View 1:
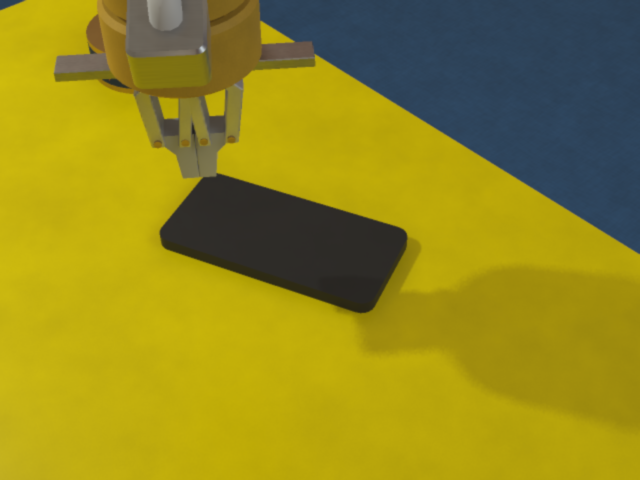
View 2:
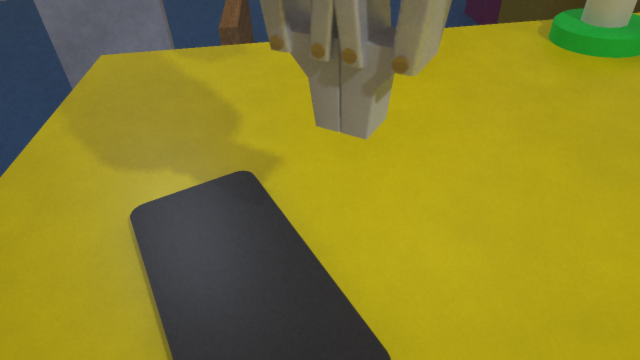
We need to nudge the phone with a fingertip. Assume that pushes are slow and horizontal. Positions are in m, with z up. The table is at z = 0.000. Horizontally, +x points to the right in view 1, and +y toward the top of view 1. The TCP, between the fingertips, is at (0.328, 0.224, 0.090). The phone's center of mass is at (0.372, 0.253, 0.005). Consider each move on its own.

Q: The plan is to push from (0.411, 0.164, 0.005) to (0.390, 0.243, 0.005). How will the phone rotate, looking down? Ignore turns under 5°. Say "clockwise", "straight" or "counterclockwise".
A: counterclockwise

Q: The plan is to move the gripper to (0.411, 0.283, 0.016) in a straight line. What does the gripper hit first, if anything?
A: Nothing

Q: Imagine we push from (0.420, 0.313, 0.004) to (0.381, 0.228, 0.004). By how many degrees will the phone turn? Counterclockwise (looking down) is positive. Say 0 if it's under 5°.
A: -35

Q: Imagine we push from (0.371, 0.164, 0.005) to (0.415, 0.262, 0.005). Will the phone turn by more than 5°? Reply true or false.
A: true

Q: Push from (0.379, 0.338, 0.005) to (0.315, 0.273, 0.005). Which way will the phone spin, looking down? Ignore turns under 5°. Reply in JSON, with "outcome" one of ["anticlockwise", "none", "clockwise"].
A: {"outcome": "anticlockwise"}

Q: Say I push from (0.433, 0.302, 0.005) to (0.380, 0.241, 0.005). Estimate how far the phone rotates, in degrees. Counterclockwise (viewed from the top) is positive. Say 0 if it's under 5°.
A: -22

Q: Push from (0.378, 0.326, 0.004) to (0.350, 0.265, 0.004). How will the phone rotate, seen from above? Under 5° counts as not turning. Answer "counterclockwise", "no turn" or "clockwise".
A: counterclockwise

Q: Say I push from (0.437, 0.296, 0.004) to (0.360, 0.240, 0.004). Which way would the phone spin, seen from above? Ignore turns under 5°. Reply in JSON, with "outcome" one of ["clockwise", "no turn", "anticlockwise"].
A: {"outcome": "clockwise"}

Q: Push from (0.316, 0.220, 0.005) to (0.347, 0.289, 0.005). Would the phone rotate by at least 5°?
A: Yes.

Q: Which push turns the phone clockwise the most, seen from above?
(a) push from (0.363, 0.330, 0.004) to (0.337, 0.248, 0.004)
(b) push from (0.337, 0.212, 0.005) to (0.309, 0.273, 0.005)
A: (b)

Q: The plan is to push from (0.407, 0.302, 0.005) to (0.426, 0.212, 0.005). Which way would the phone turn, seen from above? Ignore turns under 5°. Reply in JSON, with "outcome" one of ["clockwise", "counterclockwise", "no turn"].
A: {"outcome": "clockwise"}
